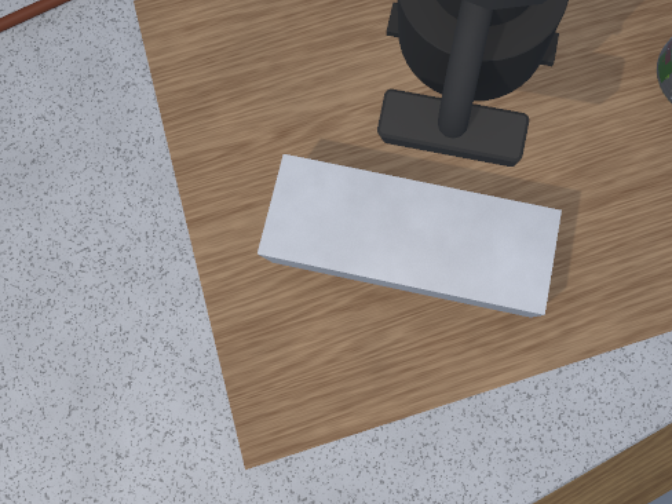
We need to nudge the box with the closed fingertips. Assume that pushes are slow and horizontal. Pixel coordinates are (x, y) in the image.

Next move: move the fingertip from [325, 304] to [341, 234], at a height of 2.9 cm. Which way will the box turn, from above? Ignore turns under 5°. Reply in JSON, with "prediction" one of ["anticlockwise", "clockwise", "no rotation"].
{"prediction": "clockwise"}
